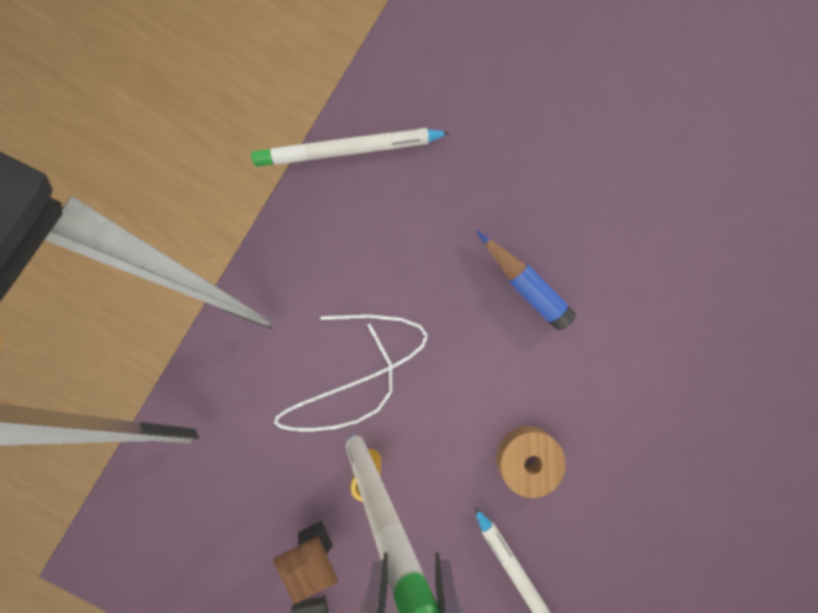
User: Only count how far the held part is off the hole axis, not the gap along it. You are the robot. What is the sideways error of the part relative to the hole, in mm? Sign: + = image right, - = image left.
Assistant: -15.1 mm
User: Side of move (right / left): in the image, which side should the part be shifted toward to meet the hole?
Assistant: Right
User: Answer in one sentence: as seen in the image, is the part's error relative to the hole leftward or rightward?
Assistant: Its error is leftward.
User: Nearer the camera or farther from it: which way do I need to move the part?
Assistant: Farther from it.
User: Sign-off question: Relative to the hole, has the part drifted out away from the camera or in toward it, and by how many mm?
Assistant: In toward the camera, 31.2 mm
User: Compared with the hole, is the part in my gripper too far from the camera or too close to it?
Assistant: It's too close to the camera.
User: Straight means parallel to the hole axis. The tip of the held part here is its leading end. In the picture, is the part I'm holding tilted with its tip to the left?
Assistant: Yes
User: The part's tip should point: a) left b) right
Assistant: b
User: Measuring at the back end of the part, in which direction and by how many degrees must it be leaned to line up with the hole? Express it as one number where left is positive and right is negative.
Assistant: +14°
